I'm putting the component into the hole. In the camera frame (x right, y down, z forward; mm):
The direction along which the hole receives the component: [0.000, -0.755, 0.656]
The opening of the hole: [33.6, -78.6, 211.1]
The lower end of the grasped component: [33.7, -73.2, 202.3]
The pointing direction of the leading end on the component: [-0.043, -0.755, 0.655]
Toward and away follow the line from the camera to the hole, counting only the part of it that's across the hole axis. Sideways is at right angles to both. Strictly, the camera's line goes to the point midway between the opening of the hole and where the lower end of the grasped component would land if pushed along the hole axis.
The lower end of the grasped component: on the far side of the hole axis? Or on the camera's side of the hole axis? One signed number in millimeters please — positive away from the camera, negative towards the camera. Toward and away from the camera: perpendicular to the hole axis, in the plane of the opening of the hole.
-3

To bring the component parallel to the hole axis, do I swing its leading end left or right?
right

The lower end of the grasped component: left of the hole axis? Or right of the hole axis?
right

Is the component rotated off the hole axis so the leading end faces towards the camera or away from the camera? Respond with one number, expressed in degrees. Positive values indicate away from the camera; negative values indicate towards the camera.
-1
